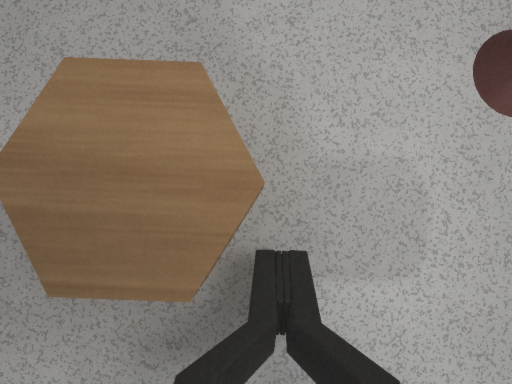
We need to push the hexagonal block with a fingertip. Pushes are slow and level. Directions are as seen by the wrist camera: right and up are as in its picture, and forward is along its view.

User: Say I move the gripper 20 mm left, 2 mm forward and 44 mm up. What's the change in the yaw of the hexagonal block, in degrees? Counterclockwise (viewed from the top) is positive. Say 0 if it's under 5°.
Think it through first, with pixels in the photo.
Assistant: The push goes from [279, 269] to [229, 155].
In the photo, it goes mostly up.
The center of mass is at [145, 182]. Projected to the push's height, it's at [149, 183].
The push's line passes right of the center of mass.
Pushing up, right of the center of mass, turns it counterclockwise.
Answer: 18

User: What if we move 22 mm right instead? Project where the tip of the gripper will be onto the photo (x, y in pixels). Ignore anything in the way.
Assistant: [335, 269]

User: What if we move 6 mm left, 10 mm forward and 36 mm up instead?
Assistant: [263, 176]

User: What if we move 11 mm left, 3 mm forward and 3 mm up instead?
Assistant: [250, 259]

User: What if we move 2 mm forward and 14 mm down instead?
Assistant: [279, 303]
